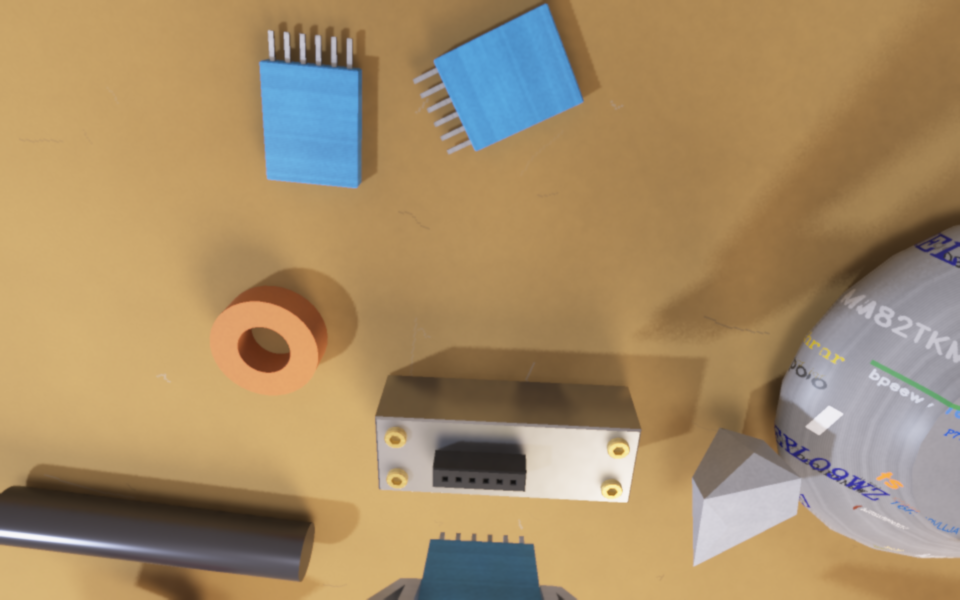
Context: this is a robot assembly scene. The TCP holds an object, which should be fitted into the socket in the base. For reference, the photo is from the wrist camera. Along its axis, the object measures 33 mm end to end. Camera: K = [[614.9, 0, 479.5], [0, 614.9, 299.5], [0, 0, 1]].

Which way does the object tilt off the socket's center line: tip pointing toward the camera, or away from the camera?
away
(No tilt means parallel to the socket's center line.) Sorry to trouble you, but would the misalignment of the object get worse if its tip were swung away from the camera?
Yes
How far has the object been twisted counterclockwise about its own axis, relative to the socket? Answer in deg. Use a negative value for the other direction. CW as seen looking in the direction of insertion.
0.0
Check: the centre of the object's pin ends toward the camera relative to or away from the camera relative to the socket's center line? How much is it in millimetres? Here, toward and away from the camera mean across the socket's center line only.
toward, 3.2 mm
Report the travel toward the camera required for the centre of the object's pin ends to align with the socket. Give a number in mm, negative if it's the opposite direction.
-3.2
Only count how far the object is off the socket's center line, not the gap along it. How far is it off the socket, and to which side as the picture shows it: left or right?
1.4 mm to the right
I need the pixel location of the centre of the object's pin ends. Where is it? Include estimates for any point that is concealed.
(482, 536)
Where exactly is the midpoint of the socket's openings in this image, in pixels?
(479, 480)
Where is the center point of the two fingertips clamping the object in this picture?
(480, 596)
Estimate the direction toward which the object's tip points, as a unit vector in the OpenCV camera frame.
[0.02, -0.11, 0.99]
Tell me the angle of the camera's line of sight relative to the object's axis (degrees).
27.2 degrees
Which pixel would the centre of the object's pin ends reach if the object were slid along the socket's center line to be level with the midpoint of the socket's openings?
(484, 471)
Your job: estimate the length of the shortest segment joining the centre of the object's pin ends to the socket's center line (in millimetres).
3.5 mm
